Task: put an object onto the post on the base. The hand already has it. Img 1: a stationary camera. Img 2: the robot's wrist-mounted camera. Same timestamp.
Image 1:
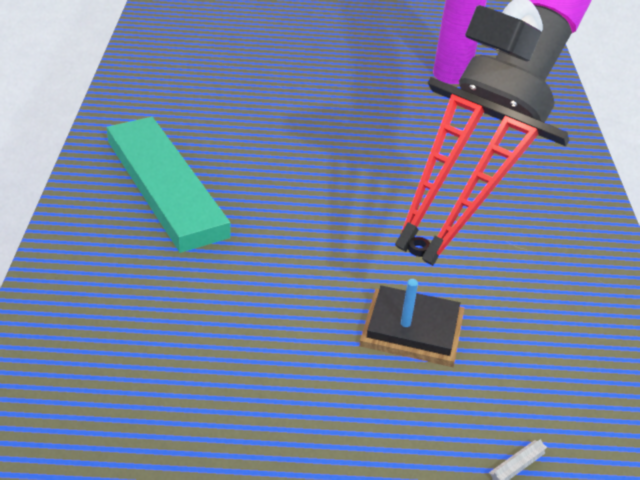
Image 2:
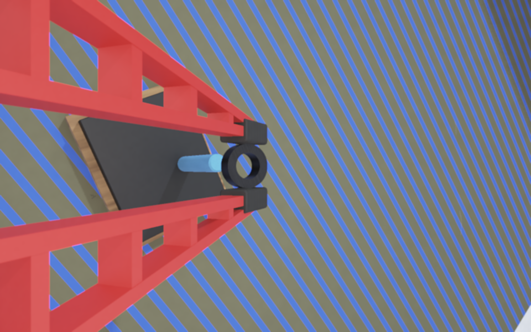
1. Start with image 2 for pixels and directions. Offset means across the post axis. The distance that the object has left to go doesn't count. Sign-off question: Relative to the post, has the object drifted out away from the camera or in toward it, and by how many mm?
In toward the camera, 3 mm

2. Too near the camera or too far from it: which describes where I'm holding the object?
Too near the camera.

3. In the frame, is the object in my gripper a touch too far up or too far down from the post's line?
down
